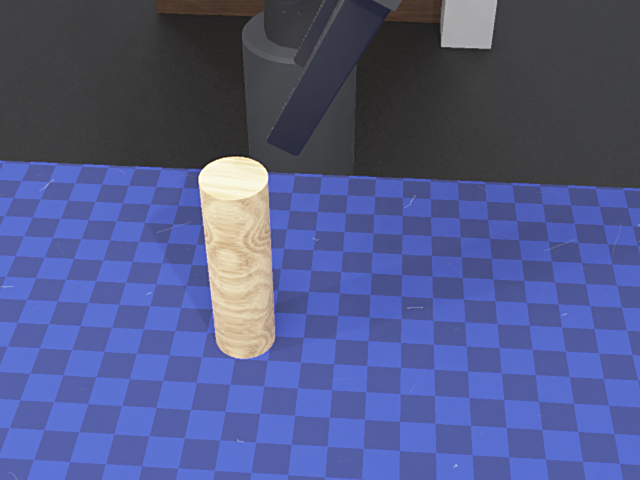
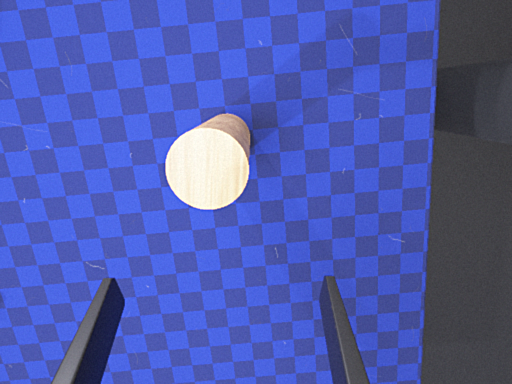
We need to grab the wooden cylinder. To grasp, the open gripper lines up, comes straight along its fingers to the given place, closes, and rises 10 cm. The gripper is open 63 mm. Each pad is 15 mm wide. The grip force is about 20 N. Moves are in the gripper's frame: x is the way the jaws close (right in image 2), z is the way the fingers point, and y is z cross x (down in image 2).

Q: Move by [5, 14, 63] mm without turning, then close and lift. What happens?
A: A finger catches its edge, and pushes it aside.

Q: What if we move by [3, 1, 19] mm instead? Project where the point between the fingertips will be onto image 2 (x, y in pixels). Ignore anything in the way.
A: [234, 244]

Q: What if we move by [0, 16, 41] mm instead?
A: [229, 226]

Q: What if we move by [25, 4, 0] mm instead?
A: [299, 295]

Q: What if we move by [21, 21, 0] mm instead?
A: [283, 322]
